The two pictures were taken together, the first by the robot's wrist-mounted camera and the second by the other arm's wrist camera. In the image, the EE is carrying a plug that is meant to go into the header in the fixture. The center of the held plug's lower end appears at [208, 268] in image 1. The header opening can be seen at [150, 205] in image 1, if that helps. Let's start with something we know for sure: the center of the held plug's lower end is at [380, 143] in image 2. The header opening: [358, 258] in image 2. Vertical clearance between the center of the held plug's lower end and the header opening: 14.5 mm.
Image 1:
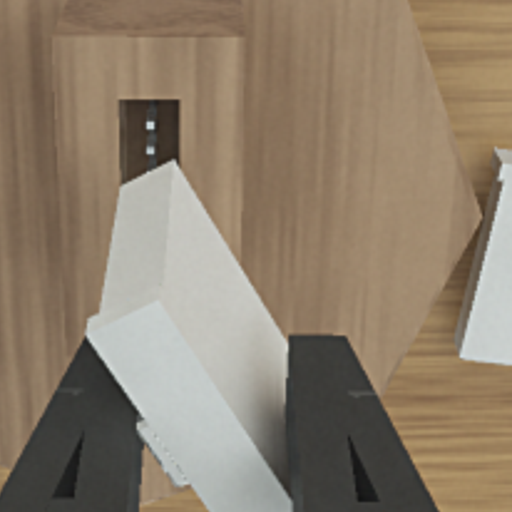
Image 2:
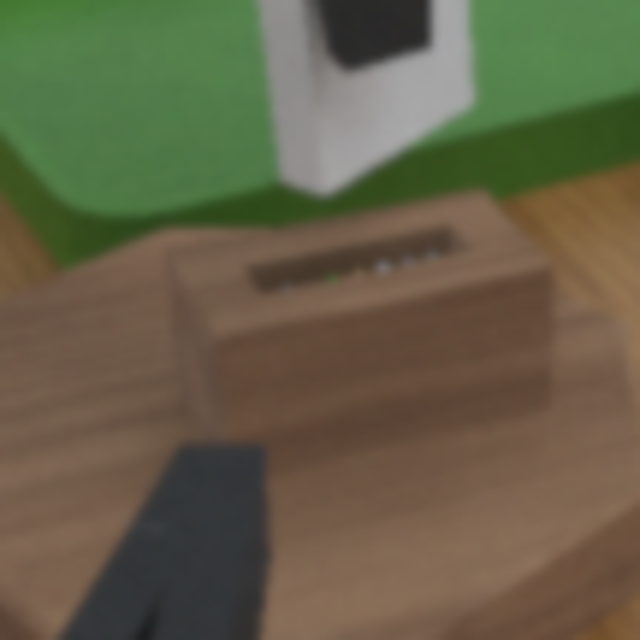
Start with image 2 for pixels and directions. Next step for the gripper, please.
Swing the plug's rear end 3 degrees right, pivoting on its leading end. Turn it 29 degrees clockwise, as seen from its rear end. Move the plug 2.3 mm left and 5.1 mm away from the camera. Then slide it straight in.

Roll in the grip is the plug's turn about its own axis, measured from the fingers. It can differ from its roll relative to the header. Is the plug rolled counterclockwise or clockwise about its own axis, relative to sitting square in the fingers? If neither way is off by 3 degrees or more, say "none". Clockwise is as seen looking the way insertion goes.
counterclockwise
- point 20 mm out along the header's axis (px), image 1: [138, 302]
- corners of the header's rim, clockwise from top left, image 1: [118, 99], [179, 99], [180, 305], [123, 304]
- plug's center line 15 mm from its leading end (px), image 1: [205, 367]
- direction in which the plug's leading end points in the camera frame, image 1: [0.01, -0.48, 0.88]
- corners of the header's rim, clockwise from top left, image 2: [242, 266], [450, 224], [473, 250], [260, 294]
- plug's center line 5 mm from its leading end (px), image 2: [376, 92]
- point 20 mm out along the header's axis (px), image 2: [351, 64]
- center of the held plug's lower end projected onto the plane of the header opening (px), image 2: [384, 285]
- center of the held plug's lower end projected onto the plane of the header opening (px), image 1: [209, 201]

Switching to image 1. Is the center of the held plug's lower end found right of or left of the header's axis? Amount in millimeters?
5.6 mm right

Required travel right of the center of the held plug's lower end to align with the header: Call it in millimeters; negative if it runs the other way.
-5.6
